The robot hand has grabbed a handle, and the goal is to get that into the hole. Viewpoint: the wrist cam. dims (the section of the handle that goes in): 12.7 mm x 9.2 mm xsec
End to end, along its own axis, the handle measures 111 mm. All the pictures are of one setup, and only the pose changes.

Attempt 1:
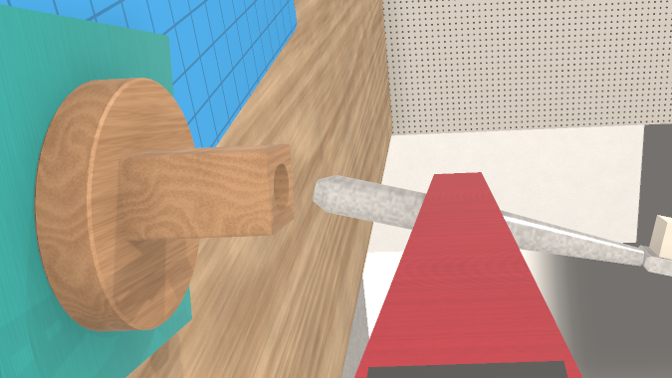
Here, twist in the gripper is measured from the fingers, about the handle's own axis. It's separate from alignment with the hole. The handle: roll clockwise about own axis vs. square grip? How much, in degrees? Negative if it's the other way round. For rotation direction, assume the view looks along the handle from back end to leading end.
14
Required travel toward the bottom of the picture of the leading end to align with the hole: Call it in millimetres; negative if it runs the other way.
-1.2
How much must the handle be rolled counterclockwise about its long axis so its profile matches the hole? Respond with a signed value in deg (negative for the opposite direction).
-2
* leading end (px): (316,190)
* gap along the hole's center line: 11.6 mm

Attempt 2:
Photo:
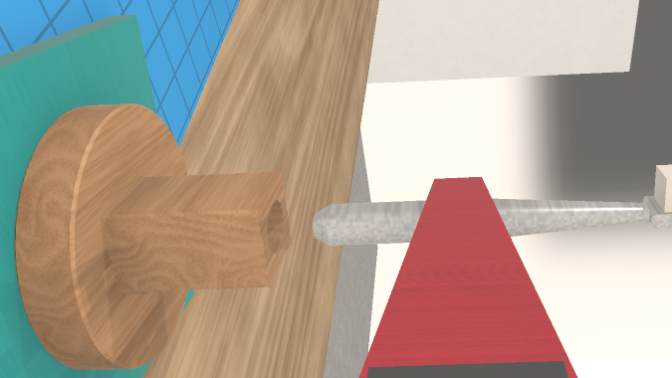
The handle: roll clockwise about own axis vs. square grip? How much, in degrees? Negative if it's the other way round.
0
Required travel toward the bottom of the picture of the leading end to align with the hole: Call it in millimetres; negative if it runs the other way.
0.0
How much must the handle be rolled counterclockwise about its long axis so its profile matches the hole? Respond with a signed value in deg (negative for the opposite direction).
0
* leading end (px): (315,225)
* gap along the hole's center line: 10.5 mm

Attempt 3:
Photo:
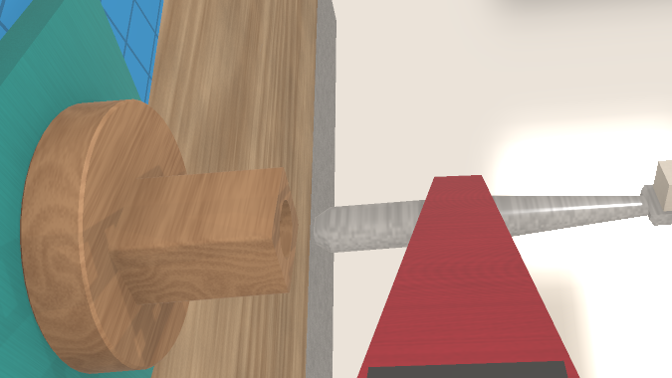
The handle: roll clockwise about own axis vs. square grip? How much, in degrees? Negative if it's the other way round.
-20
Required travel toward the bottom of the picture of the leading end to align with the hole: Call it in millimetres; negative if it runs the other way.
-1.1
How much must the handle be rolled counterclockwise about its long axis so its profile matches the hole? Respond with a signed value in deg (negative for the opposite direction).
0
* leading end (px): (316,230)
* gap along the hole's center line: 7.4 mm

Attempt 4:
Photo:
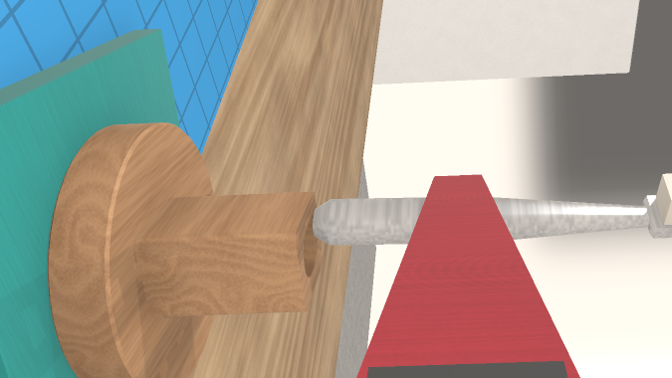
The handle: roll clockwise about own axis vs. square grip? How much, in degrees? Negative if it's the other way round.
-23
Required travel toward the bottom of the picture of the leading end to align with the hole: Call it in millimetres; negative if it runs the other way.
6.8
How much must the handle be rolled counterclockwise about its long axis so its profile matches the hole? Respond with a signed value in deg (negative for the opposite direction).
-23
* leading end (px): (315,222)
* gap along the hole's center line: 0.9 mm

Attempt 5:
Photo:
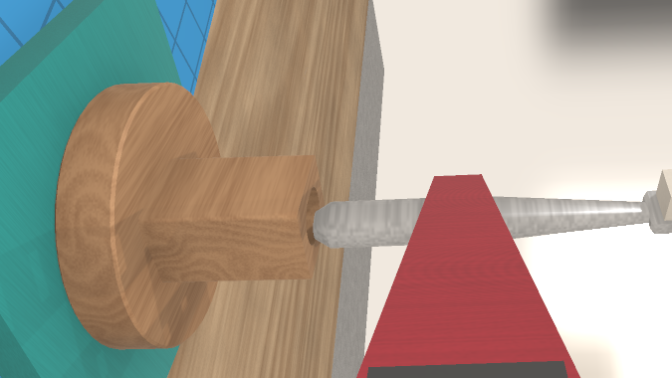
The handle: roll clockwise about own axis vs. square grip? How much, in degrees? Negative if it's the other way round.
-25
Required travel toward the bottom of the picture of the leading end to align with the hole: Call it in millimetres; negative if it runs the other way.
-2.5
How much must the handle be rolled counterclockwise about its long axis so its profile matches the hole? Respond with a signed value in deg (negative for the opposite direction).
-9
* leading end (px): (315,225)
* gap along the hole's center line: 0.2 mm

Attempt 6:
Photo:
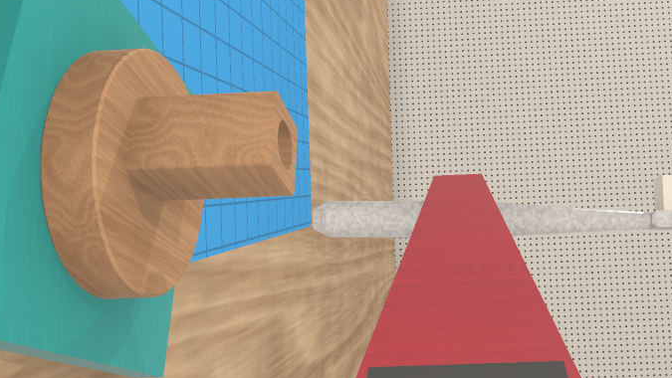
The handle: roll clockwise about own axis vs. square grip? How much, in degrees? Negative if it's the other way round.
31
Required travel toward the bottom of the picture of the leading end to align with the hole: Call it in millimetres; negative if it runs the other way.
-20.3
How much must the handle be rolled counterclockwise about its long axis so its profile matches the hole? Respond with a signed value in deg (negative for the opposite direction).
-13
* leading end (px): (315,219)
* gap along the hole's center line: 10.2 mm

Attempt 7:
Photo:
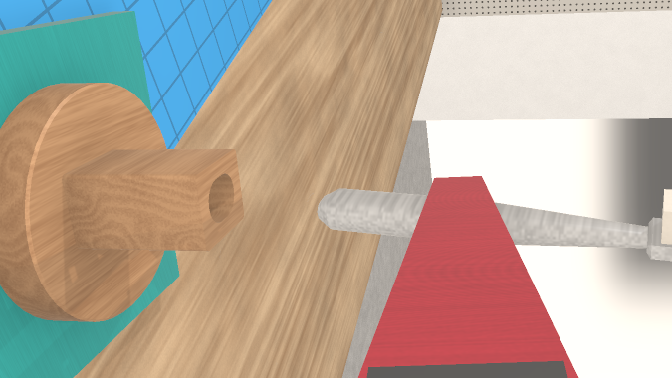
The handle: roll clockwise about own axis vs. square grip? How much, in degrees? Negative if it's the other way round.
-9
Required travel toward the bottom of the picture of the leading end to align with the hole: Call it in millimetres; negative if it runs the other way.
-2.4
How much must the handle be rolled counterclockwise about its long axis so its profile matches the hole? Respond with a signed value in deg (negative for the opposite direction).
-13
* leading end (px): (323,207)
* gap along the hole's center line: 29.6 mm

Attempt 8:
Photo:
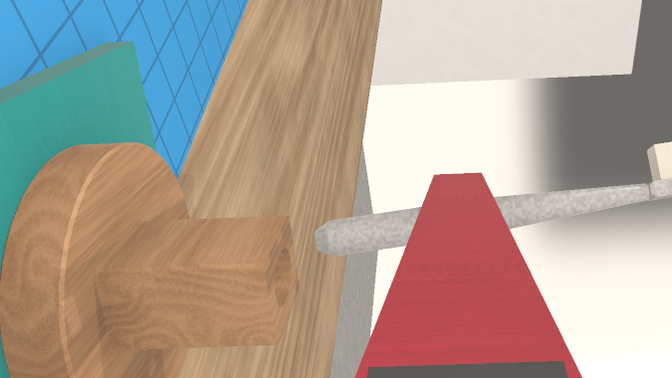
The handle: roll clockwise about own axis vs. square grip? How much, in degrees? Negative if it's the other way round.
30
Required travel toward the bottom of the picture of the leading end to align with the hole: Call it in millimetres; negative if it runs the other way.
8.7
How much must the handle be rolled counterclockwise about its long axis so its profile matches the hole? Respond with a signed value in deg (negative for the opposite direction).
30
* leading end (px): (318,240)
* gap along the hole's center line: 5.8 mm
